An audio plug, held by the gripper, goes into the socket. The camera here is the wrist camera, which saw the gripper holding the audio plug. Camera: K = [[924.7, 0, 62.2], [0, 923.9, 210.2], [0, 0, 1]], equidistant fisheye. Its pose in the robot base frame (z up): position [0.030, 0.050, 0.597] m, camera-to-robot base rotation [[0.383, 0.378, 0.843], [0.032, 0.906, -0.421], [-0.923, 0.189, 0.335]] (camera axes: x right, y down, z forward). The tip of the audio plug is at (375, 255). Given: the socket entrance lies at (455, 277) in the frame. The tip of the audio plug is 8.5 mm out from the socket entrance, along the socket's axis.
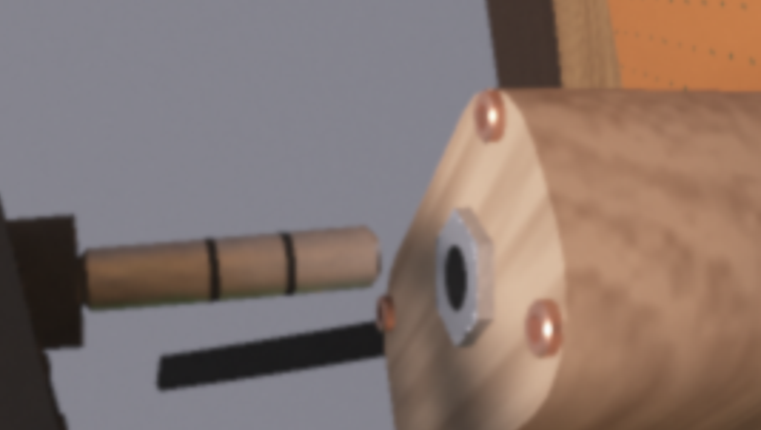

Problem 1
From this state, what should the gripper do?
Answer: Swing the audio plug's back end 3 deg up in the image, pivoting on its tip. Move the audio plug 3 mm down in the image. Then guide it straight in.
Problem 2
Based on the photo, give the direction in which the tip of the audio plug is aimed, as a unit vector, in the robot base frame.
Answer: [0.32, -0.02, -0.95]
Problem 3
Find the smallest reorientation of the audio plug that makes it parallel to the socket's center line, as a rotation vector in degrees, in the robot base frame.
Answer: [3, 0, 1]
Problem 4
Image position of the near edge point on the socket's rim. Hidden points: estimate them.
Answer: (467, 277)
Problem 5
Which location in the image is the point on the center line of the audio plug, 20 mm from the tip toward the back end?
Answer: (180, 272)
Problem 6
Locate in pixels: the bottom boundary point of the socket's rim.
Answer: (456, 311)
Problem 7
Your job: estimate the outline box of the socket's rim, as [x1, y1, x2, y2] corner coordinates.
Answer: [444, 244, 467, 311]
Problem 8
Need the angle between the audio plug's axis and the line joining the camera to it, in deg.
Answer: 73
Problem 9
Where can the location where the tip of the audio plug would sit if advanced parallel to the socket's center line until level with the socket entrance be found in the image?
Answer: (453, 252)
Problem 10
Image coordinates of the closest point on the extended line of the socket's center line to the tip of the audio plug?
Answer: (377, 281)
